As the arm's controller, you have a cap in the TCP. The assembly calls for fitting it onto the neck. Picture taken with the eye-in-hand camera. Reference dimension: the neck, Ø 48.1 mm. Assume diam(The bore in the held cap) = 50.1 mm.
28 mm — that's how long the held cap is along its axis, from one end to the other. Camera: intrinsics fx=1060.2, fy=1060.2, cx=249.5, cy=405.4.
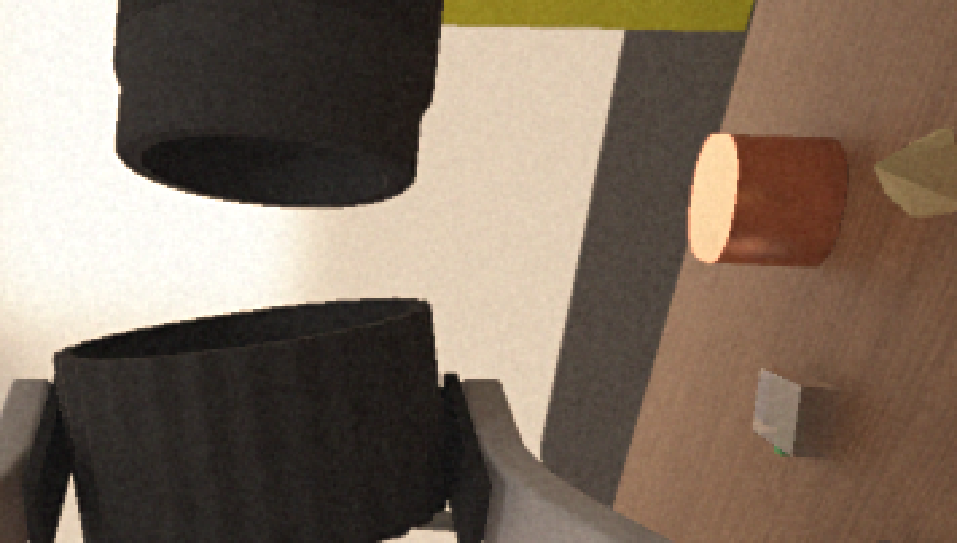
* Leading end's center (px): [241, 326]
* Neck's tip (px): [264, 173]
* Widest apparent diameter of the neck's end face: 291 px
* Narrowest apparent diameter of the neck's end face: 75 px
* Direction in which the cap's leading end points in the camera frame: [-0.14, -0.98, -0.17]
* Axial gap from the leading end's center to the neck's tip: 26.3 mm
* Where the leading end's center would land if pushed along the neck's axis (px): [258, 149]
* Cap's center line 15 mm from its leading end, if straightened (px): [230, 429]

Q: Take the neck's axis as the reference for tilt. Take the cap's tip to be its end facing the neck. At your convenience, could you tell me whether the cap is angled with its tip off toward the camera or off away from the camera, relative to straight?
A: Toward

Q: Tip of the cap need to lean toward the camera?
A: No

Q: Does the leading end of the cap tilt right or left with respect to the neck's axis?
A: Left

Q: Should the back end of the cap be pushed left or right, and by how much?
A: Left, 13°

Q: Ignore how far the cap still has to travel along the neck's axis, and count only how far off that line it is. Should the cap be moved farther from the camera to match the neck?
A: Yes

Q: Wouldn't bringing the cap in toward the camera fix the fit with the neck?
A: No

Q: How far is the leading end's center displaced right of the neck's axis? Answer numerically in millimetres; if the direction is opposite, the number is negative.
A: -1.2
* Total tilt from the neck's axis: 18°
